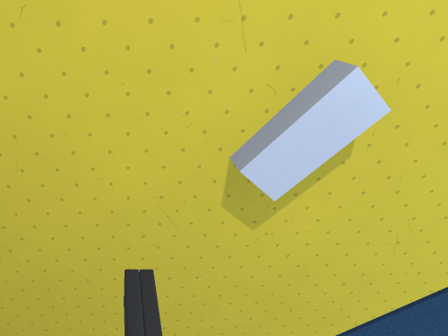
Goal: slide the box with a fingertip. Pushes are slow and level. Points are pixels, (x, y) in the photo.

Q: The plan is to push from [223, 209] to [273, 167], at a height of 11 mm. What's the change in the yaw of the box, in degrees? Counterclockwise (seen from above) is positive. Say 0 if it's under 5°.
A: 0
